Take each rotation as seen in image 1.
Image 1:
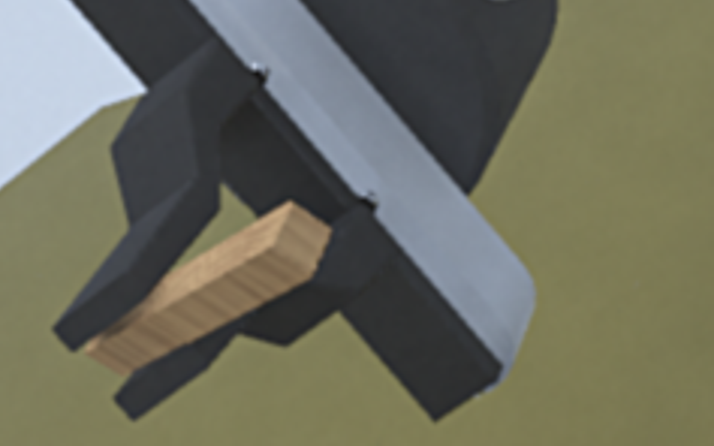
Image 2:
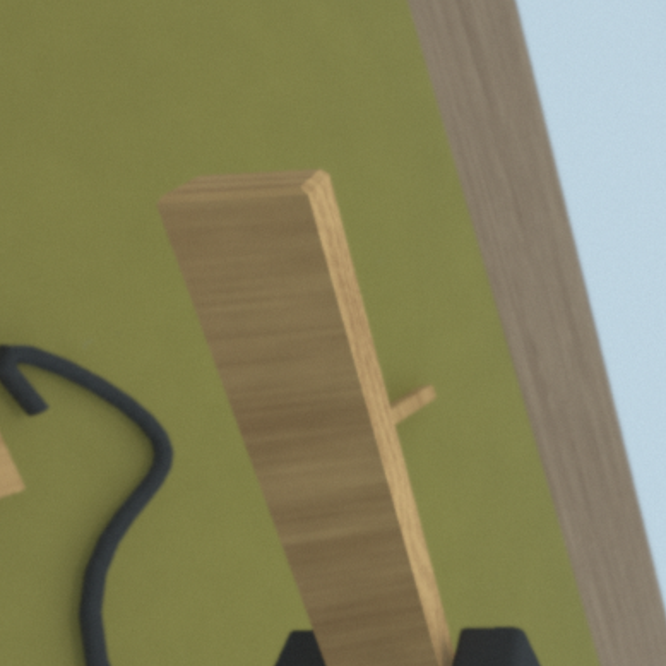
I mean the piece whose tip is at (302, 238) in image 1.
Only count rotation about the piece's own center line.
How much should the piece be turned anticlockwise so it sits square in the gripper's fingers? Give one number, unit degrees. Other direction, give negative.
-16
